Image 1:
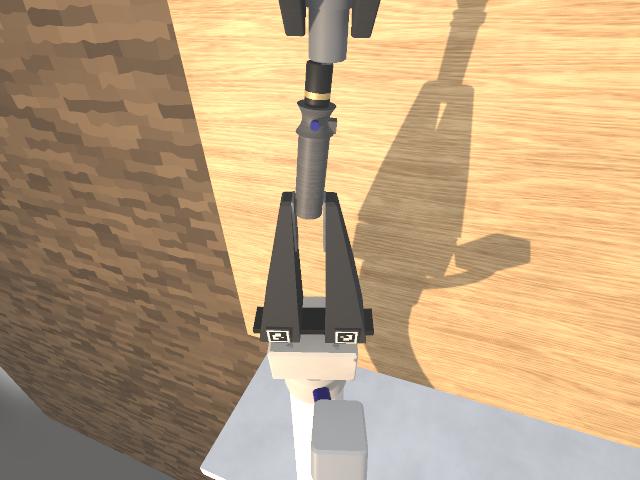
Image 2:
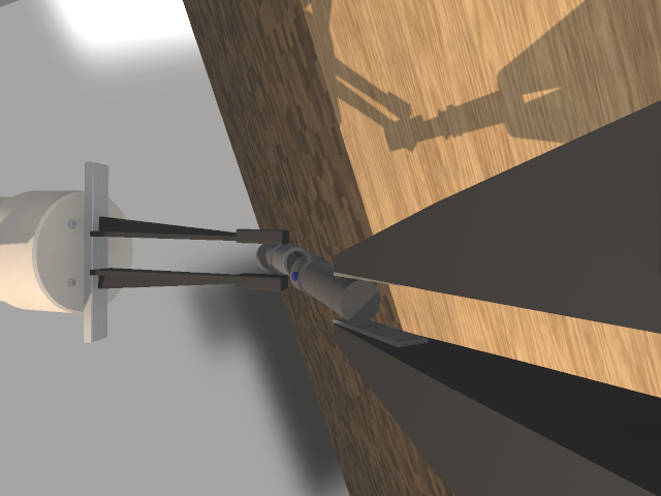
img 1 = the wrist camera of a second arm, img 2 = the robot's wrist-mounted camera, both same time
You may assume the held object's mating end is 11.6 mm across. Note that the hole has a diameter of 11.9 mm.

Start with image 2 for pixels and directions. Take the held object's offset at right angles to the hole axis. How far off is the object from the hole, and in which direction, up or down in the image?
3 mm down

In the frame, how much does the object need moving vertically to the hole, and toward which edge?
3 mm, toward the top edge

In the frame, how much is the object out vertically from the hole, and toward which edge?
3 mm, toward the bottom edge

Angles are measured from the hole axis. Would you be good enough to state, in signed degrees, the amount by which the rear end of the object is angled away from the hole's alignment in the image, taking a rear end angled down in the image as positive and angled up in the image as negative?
+5°

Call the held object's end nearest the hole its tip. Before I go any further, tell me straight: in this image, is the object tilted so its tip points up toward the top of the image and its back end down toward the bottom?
Yes

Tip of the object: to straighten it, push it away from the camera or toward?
Toward
